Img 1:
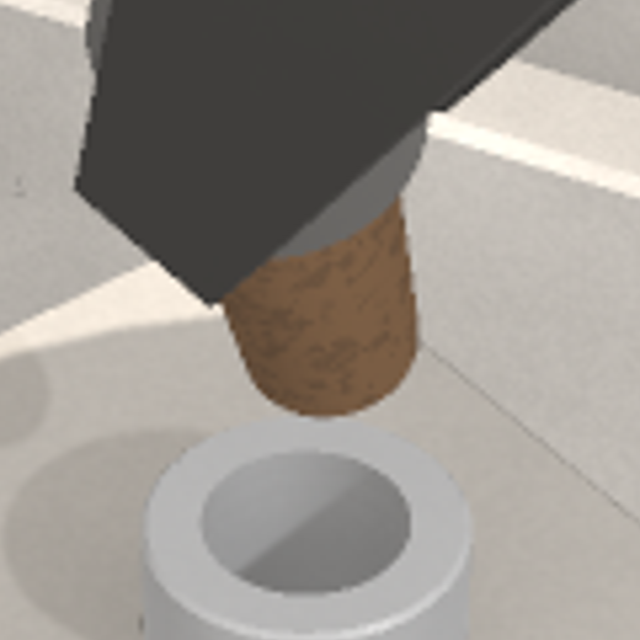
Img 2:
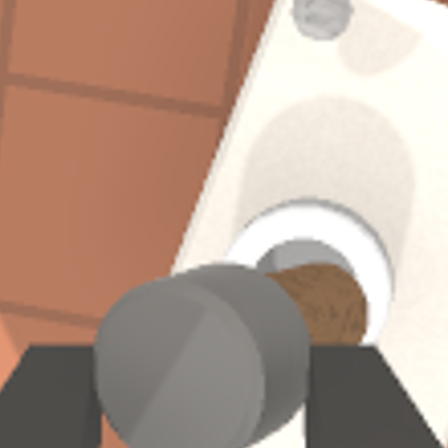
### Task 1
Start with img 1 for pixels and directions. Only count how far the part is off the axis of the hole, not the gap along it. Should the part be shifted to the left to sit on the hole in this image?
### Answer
Yes
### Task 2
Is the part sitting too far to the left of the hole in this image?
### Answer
No
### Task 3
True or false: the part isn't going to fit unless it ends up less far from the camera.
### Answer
True
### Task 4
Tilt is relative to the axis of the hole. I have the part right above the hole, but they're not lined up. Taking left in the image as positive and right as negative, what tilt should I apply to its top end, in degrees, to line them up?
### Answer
-8°
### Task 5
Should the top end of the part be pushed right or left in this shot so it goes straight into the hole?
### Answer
Right.
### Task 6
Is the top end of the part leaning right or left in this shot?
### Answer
Left.
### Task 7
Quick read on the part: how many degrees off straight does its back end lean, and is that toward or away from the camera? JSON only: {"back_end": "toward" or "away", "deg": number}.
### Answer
{"back_end": "toward", "deg": 17}
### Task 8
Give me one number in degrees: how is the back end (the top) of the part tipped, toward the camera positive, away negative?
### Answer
+17°
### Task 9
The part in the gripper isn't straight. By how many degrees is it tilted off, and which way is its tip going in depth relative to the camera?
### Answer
17°, tip away from the camera
